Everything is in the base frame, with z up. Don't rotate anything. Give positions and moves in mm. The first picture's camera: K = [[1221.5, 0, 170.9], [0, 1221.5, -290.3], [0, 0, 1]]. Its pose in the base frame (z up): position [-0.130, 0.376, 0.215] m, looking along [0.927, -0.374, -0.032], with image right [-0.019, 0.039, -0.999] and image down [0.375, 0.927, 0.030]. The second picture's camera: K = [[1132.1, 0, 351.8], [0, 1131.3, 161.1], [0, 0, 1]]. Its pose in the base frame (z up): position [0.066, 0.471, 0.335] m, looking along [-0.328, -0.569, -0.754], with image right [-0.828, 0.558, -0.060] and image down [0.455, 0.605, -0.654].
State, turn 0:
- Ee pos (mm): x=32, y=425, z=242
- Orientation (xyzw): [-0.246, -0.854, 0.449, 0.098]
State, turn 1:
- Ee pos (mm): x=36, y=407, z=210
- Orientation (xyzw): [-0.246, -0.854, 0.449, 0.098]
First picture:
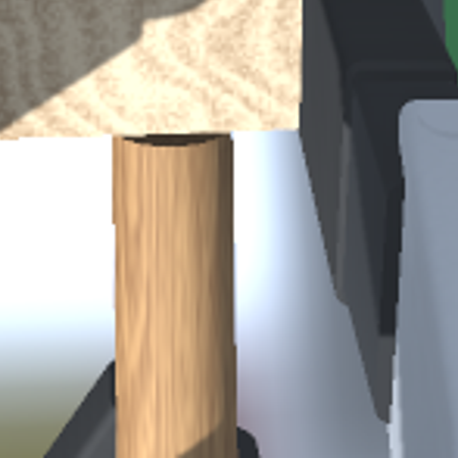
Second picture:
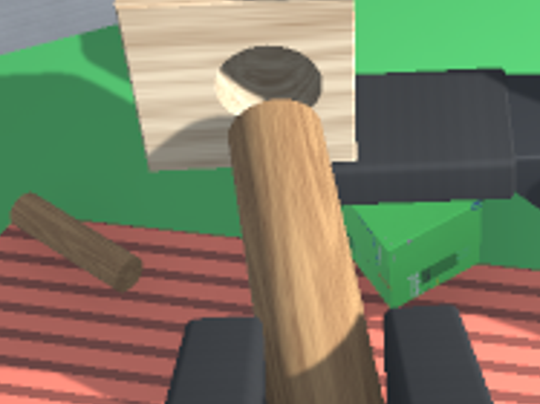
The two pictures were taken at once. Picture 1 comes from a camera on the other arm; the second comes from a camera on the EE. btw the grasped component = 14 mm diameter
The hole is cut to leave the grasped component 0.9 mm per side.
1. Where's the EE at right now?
x=36, y=407, z=210
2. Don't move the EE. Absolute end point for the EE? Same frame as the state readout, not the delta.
x=36, y=407, z=210
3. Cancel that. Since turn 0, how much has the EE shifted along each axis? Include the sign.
x=4, y=-18, z=-32
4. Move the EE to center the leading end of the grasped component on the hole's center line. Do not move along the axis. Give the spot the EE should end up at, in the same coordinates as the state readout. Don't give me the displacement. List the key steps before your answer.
Now at x=36, y=407, z=210
Move by x=0, y=0, z=5
x: 36 + 0 = 36
y: 407 + 0 = 407
z: 210 + 5 = 215
=> x=36, y=407, z=215
